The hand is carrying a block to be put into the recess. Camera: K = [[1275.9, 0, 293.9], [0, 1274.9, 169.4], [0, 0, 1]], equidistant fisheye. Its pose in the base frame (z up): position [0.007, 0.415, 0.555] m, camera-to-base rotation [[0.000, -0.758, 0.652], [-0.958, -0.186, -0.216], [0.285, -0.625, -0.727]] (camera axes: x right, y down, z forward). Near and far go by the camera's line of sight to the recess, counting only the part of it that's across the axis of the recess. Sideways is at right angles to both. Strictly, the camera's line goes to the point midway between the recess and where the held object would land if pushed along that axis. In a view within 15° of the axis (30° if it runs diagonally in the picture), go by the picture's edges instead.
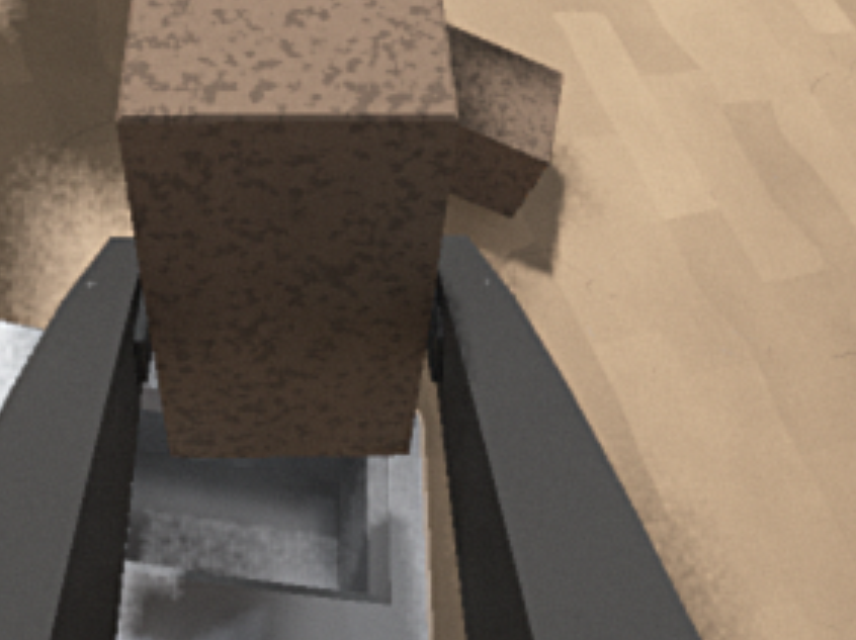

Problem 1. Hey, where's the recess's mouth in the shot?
(257, 494)
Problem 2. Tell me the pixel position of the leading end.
(289, 392)
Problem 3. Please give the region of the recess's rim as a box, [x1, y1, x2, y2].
[128, 400, 374, 587]
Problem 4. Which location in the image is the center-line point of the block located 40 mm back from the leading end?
(287, 131)
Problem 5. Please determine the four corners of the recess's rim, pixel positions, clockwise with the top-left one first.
(143, 400), (372, 438), (374, 587), (128, 554)
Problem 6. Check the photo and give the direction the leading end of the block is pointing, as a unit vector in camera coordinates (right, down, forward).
[0.00, 0.66, 0.75]
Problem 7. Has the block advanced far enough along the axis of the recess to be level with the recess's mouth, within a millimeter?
no
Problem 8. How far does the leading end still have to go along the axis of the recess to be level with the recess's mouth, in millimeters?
13.2 mm
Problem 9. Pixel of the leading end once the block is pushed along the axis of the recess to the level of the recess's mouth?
(256, 449)
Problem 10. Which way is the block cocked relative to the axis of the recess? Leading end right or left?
right
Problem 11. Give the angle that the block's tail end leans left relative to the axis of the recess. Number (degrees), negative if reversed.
15
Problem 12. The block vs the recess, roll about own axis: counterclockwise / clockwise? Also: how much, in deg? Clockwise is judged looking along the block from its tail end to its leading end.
counterclockwise, 1°
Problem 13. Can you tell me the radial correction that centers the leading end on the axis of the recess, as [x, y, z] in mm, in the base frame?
[-5.6, -0.2, 0.0]
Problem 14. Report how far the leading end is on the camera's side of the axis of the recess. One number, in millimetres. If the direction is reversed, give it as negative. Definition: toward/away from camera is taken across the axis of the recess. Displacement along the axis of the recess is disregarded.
-5.0
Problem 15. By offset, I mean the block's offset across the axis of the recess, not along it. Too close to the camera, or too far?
Too far.
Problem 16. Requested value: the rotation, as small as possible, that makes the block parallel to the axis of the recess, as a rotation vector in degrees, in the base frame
[17, 0, 0]
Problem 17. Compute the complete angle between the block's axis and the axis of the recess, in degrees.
17°
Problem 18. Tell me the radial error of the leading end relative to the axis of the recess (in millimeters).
5.7 mm
